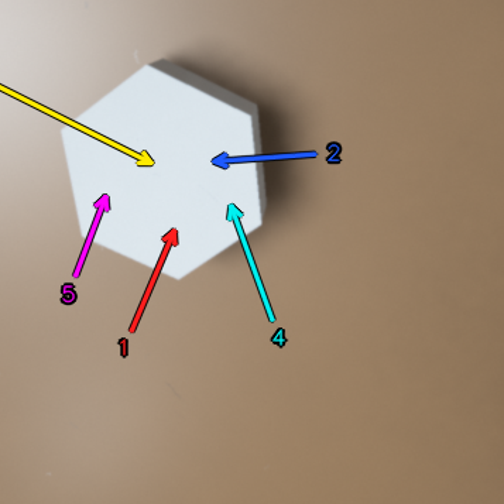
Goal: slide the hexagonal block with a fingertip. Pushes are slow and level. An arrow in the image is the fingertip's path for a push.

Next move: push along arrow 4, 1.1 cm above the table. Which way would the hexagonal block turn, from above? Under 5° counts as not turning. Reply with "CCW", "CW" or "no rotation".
CCW
